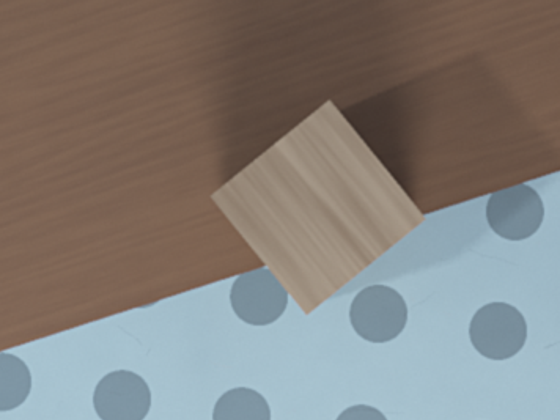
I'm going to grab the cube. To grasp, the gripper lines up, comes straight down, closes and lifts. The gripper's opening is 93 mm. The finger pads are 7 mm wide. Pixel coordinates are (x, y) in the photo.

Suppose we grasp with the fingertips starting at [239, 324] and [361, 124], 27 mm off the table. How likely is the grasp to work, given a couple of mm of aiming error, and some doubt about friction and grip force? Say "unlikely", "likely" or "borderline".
likely
